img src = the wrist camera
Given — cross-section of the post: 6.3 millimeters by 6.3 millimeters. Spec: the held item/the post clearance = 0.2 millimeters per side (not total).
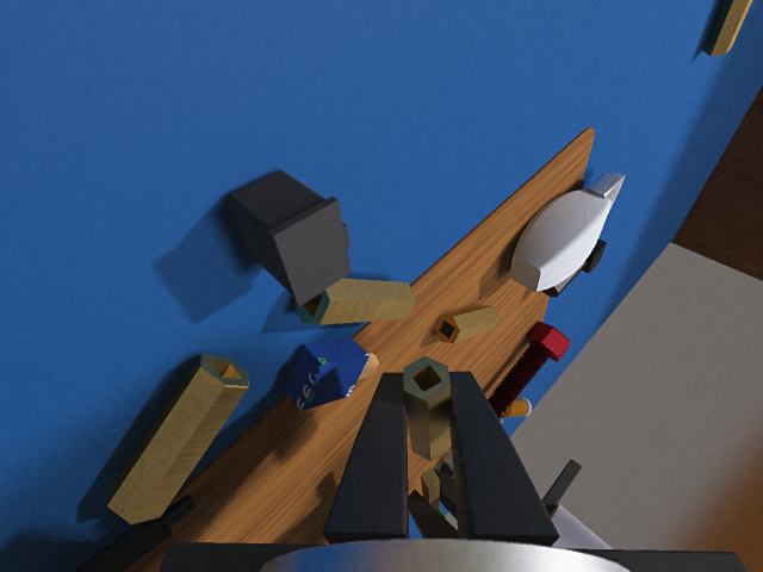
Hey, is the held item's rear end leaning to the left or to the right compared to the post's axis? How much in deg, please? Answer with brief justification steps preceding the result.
Leading end at (429, 440)
30 mm back along its center line: (427, 400)
If it were straight, that would be at (427, 400)
The difference has a component of 0.1 px to the right
At about 3.22 px/mm, that's 0.1 / 3.22 = 0.0 mm
Its rear end leans asin(0.0 / 30) = 0° that way
Final answer: 0 degrees

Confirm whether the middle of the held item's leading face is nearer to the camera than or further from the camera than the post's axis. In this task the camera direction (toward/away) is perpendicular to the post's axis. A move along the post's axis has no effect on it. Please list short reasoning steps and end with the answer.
Leading end at (429, 440), post at (429, 477)
Gap along the axis ≈ 45.0 mm
Pushed straight on, it lands at (431, 483)
Its miss has a component of 6.0 px nearer to the camera
Scale that way ≈ 2.36 px/mm
Offset = 6.0 / 2.36 = 2.5 mm
Final answer: Nearer

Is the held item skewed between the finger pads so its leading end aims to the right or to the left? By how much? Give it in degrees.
Right, 2 degrees
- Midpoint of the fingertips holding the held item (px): (426, 380)
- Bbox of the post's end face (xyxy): [420, 467, 439, 487]
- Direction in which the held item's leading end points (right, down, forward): [0.11, 0.70, 0.70]
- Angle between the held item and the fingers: 89 degrees
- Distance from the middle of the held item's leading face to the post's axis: 2.7 mm
